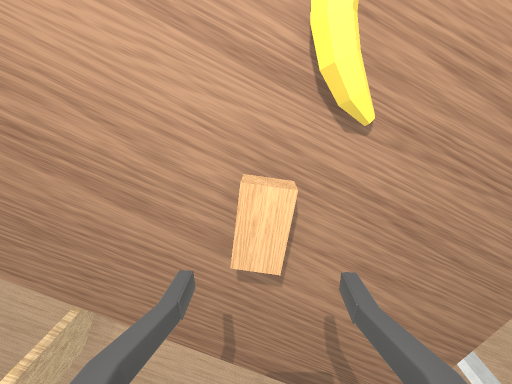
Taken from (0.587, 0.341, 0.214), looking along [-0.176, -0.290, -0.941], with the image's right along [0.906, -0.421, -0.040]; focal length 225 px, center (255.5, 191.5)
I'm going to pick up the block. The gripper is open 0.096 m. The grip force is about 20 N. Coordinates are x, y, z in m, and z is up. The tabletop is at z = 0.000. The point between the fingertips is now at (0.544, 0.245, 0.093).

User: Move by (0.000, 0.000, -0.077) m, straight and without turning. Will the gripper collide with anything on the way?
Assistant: No.

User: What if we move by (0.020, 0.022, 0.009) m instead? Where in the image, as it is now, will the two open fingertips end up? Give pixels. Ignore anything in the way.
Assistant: (200, 251) and (366, 252)

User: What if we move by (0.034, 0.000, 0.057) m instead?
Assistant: (224, 351) and (472, 358)

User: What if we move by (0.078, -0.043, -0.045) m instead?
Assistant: (313, 251) and (430, 251)

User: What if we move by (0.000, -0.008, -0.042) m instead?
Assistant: (213, 251) and (327, 252)

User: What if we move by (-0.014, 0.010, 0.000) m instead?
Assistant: (169, 273) and (314, 275)

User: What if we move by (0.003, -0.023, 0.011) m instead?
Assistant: (210, 315) and (360, 318)

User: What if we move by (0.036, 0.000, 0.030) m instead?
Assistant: (236, 297) and (428, 300)

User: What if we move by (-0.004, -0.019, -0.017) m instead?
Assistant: (209, 284) and (336, 285)
